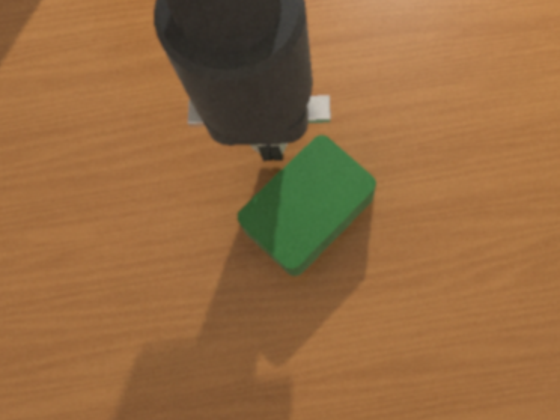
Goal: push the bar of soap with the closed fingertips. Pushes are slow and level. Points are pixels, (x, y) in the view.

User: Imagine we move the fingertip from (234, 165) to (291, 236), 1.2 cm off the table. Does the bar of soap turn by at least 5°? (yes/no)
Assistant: yes
